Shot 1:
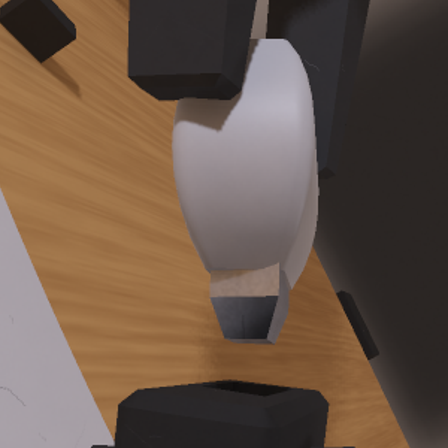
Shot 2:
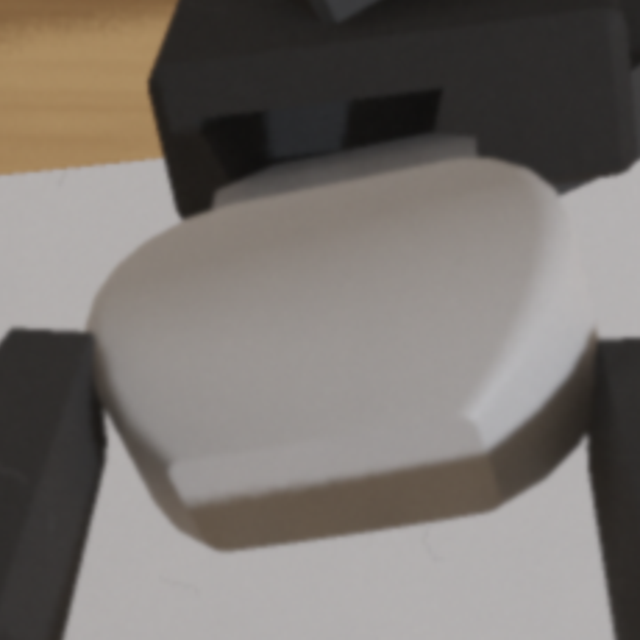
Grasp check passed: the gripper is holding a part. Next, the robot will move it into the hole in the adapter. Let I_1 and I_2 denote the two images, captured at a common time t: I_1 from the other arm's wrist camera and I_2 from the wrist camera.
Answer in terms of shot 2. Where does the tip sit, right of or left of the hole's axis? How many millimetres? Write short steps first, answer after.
Tip at (360, 174), hole at (325, 147)
Gap along the axis ≈ 7.2 mm
Pushed straight in, it lands at (362, 142)
Its miss has a component of 36.7 px right
Scale that way ≈ 9.65 px/mm
Offset = 36.7 / 9.65 = 3.8 mm
Answer: right, 3.8 mm

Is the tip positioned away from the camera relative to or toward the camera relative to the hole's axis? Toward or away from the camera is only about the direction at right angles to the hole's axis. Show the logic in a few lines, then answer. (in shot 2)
Shot 2: tip at (360, 174), hole at (325, 147)
Shot 1: tip at (250, 341), hole at (249, 388)
Let g be the gap along the axis, d the offset away from shot 2's camera, and s the offset to the right in shot 2
s ≈ 3.8 mm
In shot 2 it looks 2.3 mm out along the axis: 0.46 g + 0.89 d - 0.02 s = 2.3
In shot 1 it looks 6.9 mm out along the axis: 1.0 g + 0.03 d - 0.06 s = 6.9
Solving: g = 7.2 mm, d = -1.0 mm
Answer: toward

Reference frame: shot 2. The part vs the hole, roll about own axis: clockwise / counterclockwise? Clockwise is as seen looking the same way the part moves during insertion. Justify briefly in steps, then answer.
Across its tip, its midline runs from (285, 190) to (437, 158)
Matched to the hole, that would run from (282, 182) to (439, 166)
So it's rolled about 7° counterclockwise
Answer: counterclockwise

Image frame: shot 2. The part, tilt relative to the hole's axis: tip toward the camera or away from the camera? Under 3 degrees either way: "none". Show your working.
If it were straight, the part would be seen about 28° from end-on
It's seen about 34° from end-on
Its rear end leans 34 - 28 = 6° away from the camera, so its tip points toward the camera
Answer: toward
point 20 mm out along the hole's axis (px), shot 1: (264, 259)
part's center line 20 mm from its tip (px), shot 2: (350, 301)
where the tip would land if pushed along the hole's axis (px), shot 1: (244, 389)

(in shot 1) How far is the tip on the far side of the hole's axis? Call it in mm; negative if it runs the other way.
-3.9

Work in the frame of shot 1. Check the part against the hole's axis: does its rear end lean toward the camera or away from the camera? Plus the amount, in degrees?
away, 3 degrees
